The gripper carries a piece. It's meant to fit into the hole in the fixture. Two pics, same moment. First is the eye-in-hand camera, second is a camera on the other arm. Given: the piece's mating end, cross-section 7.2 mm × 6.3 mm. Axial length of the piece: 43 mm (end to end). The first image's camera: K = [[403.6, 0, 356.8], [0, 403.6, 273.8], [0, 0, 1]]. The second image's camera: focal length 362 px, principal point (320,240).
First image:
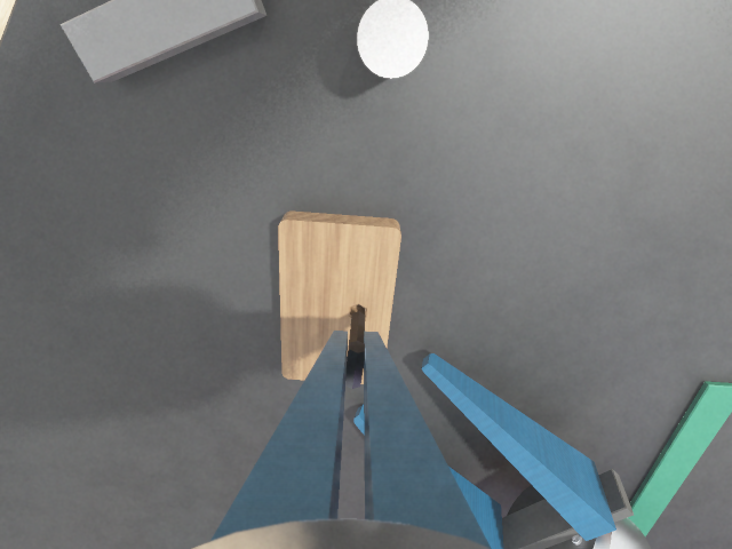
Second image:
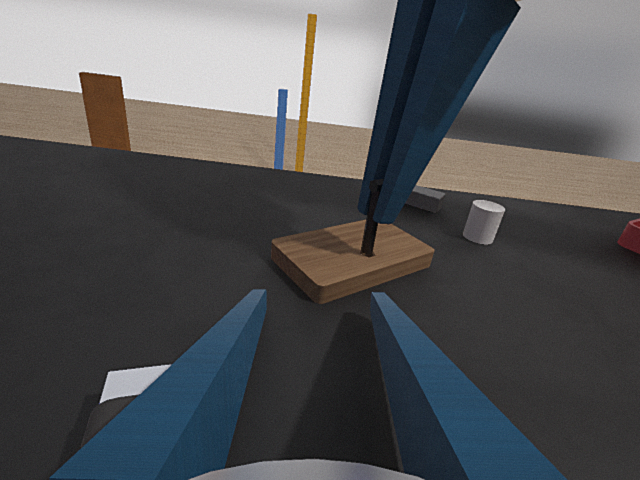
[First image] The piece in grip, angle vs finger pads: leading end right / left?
Right
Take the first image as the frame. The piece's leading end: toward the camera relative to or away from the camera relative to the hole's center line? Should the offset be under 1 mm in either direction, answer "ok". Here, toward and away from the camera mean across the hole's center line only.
Away
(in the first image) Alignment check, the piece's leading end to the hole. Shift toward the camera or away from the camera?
Toward
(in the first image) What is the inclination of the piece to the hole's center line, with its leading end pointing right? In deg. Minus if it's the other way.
1.2
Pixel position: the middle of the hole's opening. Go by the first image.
(357,312)
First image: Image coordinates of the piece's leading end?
(358,317)
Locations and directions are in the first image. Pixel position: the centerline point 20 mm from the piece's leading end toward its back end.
(356,343)
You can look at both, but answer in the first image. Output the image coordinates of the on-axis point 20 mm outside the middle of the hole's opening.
(356,338)
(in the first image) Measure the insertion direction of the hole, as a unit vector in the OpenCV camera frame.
[0.03, -0.47, 0.88]
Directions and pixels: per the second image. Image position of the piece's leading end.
(366,251)
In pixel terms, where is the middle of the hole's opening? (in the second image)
(367,253)
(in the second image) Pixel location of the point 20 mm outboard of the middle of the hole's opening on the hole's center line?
(373,222)
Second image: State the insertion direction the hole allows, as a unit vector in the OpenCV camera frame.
[-0.11, 0.88, 0.47]
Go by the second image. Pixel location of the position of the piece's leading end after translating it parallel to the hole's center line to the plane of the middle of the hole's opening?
(366,254)
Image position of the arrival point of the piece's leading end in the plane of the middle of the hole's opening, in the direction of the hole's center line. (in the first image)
(358,315)
